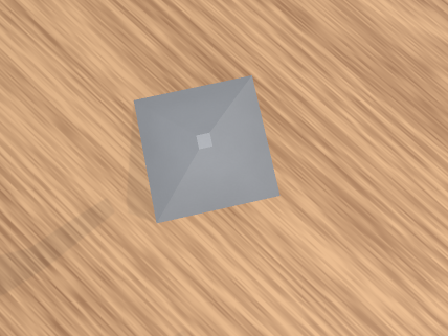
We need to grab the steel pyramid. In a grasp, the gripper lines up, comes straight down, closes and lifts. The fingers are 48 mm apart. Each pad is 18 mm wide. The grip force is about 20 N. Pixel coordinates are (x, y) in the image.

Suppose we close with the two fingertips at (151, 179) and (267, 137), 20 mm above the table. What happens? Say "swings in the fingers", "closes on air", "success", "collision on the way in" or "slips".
slips
